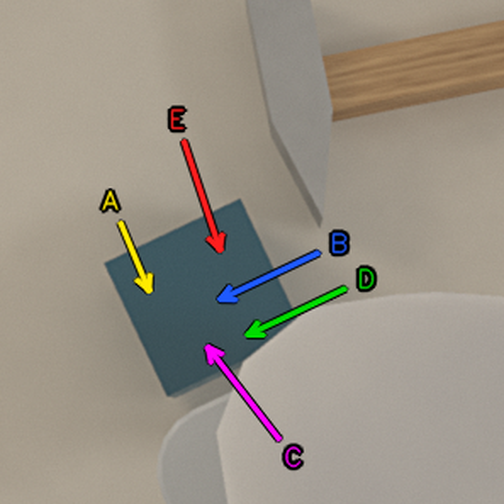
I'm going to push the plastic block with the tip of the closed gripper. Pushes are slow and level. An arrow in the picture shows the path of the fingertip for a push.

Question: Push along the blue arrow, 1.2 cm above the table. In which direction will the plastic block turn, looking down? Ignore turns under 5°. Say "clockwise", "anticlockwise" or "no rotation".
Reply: no rotation
